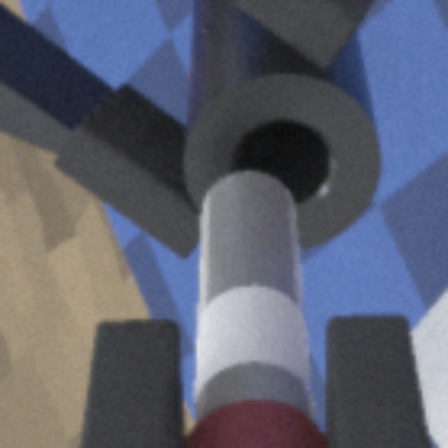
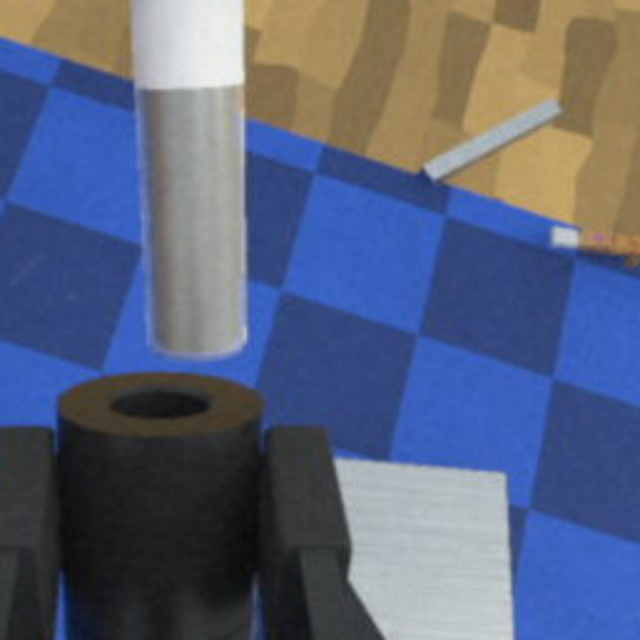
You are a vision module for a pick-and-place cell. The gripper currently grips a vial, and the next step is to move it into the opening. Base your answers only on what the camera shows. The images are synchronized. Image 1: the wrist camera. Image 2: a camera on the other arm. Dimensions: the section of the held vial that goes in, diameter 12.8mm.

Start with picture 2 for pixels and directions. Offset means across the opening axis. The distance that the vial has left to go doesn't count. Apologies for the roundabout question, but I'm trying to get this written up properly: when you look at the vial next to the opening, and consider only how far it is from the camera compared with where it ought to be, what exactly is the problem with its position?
It's too close to the camera

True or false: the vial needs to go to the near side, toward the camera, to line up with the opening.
False
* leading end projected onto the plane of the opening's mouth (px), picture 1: (248, 182)
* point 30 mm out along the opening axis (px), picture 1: (290, 279)

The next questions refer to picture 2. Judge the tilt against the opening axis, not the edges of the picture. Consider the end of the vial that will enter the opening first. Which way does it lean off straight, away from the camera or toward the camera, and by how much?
Away from the camera, 1.6°

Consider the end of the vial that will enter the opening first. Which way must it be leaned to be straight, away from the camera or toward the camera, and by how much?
Toward the camera, 1.6°
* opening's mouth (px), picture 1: (283, 166)
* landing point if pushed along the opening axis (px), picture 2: (196, 407)
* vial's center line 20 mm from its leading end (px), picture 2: (192, 191)
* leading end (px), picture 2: (196, 348)
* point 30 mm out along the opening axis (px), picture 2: (159, 172)
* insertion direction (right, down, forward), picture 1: [-0.05, -0.57, 0.82]

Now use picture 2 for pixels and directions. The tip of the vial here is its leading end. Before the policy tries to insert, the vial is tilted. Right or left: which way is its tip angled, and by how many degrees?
Right, 2.4 degrees

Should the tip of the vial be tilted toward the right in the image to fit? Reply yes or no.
no
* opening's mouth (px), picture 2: (159, 401)
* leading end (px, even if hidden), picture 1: (248, 210)

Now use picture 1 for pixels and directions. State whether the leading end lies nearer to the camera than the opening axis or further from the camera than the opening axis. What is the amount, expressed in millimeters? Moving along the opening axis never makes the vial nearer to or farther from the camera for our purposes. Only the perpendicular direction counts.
2.3 mm further

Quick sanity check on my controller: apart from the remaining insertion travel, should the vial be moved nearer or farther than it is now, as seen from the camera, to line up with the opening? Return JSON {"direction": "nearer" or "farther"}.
{"direction": "nearer"}
